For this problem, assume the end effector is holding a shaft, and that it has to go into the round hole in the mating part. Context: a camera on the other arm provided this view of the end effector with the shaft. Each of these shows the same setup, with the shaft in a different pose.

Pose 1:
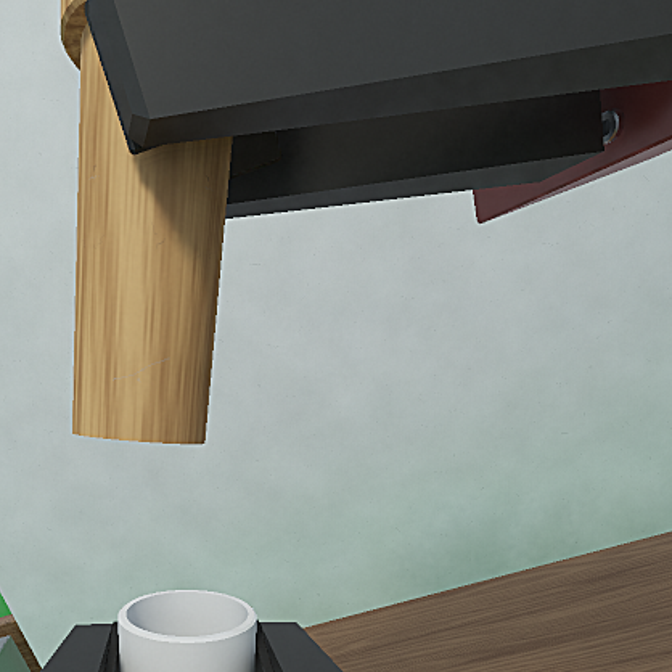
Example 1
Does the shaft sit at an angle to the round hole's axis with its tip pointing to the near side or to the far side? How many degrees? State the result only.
Near side, 1°

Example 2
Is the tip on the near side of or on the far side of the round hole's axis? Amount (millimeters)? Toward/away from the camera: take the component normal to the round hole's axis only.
Near side, 1 mm

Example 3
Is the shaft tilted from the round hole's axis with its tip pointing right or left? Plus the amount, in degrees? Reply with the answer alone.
Left, 5°

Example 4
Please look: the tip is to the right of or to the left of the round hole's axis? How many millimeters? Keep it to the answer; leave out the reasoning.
Left, 7 mm
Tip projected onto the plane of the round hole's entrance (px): (144, 613)

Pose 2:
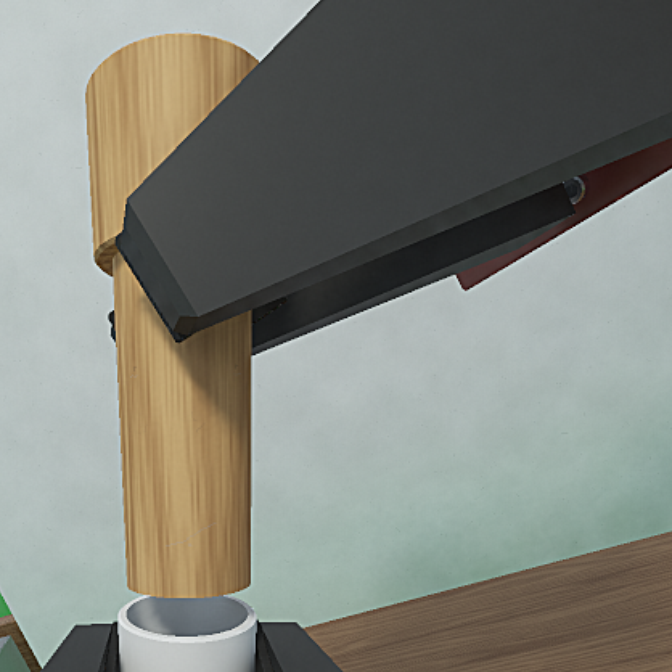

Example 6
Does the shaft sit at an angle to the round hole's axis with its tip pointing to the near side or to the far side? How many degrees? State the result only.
Near side, 5°

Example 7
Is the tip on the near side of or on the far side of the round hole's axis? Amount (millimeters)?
Near side, 2 mm

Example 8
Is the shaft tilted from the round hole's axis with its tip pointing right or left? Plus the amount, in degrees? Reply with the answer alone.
Right, 1°

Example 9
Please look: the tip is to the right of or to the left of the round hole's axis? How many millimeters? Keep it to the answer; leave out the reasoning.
0 mm
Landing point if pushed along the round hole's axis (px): (188, 615)

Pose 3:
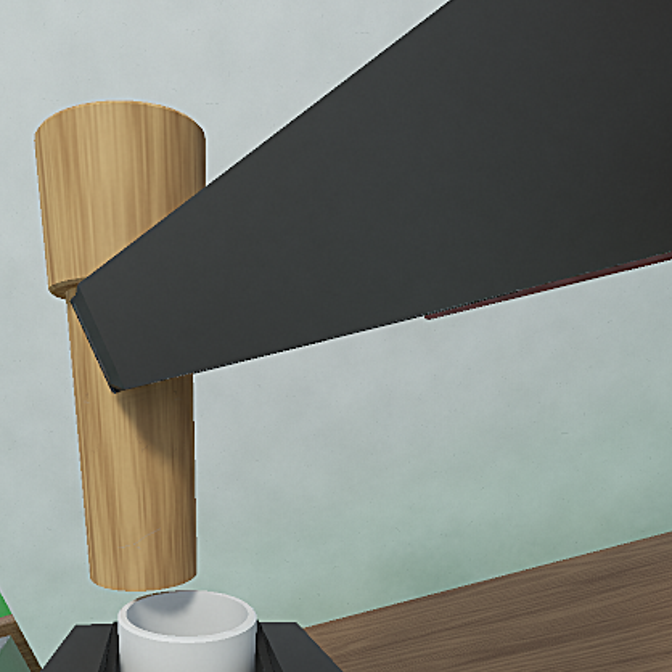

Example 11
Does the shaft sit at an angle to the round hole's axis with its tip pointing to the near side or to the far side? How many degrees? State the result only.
Far side, 1°

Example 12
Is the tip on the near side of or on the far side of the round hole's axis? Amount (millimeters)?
Far side, 13 mm

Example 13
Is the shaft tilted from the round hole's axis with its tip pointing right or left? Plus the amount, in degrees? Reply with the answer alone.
Right, 1°

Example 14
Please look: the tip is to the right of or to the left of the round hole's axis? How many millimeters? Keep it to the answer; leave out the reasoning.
Left, 8 mm
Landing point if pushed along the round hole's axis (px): (144, 588)

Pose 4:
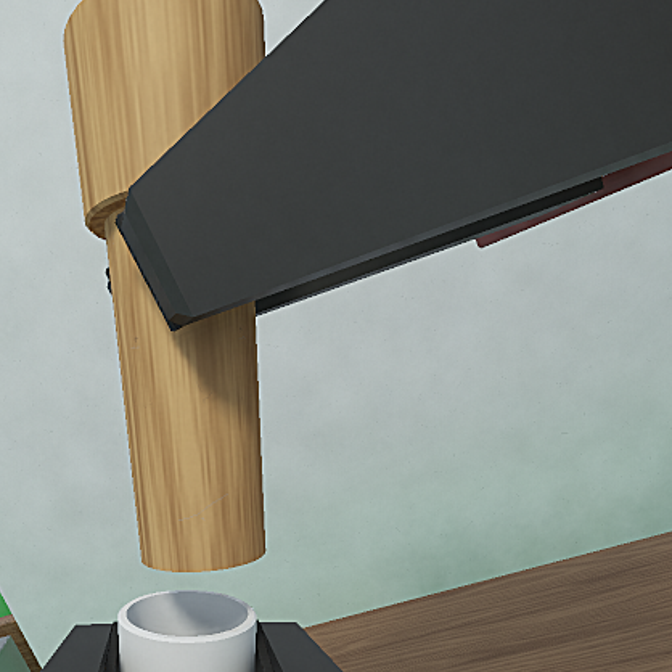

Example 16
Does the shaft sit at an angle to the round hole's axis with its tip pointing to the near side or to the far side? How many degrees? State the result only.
Near side, 1°

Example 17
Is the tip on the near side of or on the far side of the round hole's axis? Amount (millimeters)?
Near side, 1 mm

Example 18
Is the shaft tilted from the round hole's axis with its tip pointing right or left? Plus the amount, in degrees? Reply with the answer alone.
Right, 5°

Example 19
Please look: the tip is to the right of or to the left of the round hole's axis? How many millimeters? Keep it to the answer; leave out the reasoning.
Right, 3 mm
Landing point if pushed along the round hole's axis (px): (202, 613)

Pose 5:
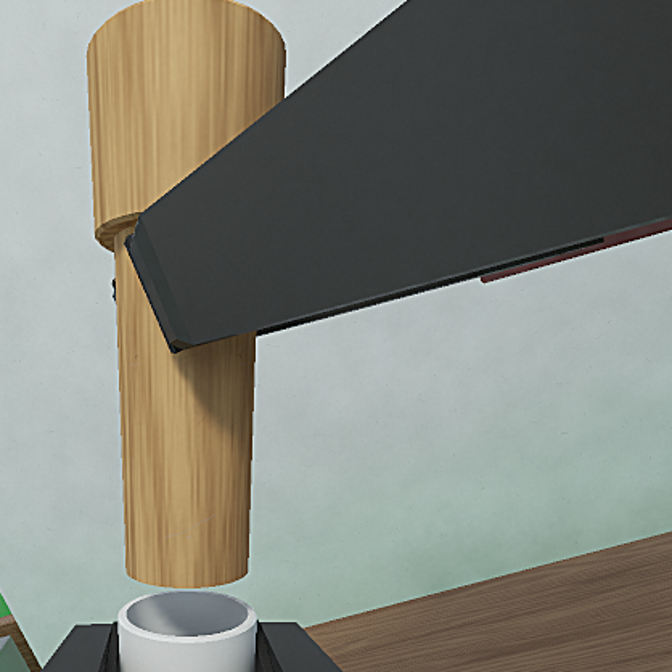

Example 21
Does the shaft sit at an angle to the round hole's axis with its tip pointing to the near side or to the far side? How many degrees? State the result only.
0°

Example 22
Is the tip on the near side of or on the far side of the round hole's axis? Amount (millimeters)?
0 mm

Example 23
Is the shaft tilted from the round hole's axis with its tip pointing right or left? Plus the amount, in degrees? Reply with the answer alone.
0°

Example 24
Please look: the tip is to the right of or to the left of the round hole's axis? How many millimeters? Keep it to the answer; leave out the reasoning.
0 mm
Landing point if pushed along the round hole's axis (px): (186, 611)

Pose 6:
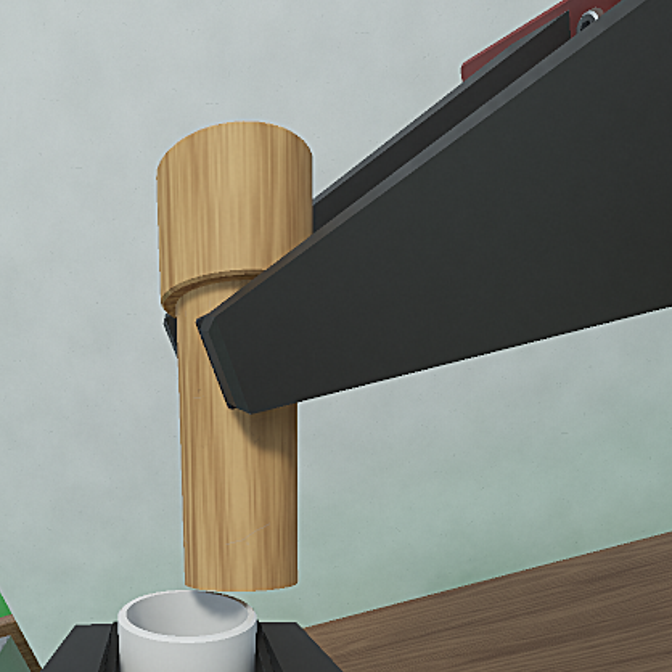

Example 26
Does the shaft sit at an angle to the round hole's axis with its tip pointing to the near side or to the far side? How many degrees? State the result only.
Near side, 10°

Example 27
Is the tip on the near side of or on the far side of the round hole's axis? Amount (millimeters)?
Far side, 8 mm

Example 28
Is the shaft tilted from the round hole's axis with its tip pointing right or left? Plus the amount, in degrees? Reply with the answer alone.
Right, 2°

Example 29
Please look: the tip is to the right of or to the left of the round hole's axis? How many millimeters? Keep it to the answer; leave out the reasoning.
Right, 9 mm
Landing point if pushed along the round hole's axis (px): (240, 596)

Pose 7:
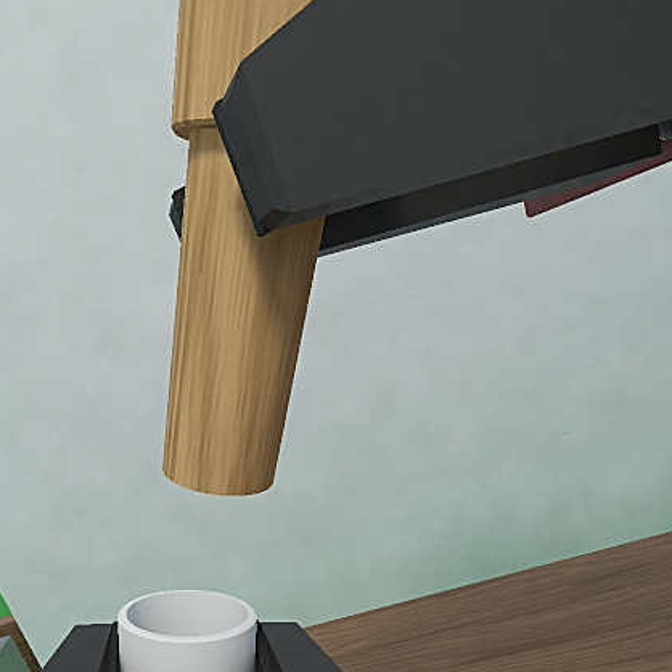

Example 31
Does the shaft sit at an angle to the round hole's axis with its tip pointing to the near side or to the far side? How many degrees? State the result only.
Far side, 14°

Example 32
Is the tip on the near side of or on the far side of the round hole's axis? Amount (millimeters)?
Far side, 14 mm

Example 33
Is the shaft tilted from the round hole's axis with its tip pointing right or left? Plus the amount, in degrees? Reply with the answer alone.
Left, 6°

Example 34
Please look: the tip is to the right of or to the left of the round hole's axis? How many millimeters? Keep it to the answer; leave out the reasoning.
Right, 5 mm
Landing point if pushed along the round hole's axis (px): (216, 586)

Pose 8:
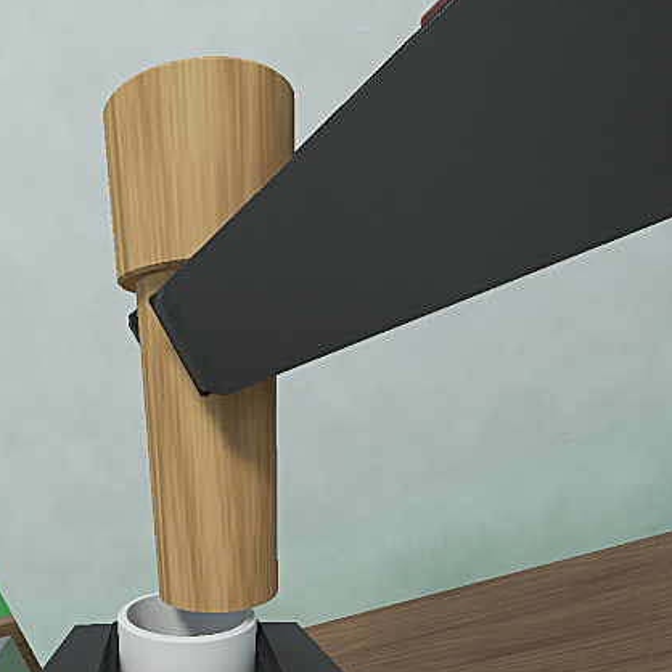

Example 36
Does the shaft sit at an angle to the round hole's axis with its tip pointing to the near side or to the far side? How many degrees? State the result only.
Far side, 1°

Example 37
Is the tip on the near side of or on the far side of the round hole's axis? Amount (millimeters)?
Far side, 2 mm

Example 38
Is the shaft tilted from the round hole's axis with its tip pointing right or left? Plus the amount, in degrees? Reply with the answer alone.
Right, 3°

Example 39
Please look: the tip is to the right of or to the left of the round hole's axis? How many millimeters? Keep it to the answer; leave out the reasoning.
Right, 5 mm
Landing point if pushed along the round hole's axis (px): (217, 607)
